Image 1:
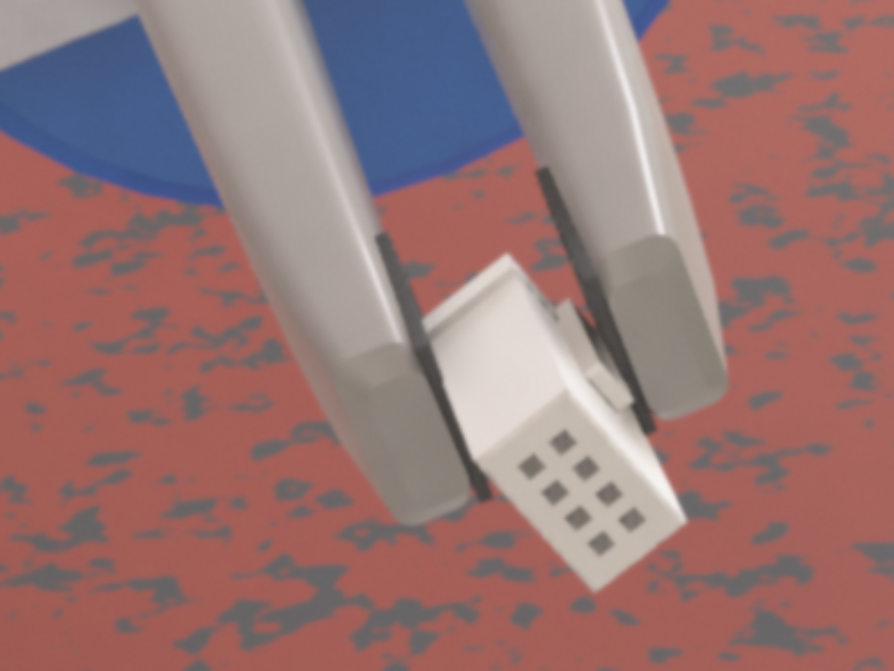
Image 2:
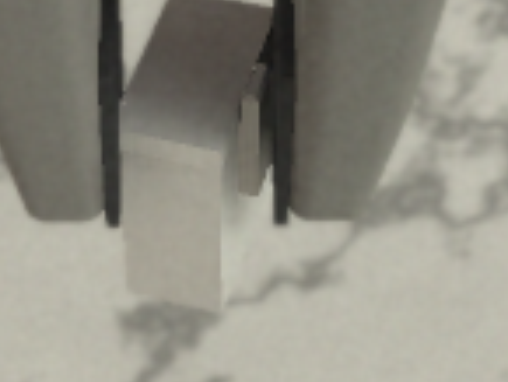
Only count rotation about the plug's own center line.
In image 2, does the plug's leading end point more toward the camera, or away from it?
away
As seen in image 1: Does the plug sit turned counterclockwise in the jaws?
yes
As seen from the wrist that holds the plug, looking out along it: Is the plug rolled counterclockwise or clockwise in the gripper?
clockwise
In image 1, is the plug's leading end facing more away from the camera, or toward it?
toward
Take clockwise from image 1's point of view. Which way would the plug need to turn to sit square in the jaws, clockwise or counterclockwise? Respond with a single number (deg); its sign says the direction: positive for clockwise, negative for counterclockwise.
+17
